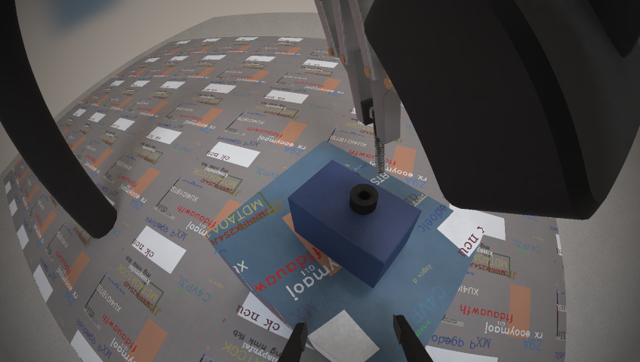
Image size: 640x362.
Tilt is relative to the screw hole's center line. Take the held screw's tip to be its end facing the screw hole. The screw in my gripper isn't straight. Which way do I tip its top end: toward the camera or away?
Toward the camera.

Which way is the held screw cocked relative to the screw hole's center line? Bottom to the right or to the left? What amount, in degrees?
right, 10 degrees

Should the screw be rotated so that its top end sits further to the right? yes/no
yes

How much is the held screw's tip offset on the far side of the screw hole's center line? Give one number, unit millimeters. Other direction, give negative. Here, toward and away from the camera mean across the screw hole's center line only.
10.5

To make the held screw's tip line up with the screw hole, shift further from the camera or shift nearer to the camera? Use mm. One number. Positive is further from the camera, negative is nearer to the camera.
-10.5
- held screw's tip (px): [380, 171]
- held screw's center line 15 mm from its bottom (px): [379, 149]
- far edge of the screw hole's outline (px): [365, 189]
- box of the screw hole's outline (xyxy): [358, 189, 370, 198]
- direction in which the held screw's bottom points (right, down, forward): [0.16, 0.81, 0.57]
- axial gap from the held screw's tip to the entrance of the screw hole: 10.8 mm
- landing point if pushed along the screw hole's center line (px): [378, 183]
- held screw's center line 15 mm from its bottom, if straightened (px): [383, 152]
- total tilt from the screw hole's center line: 14 degrees
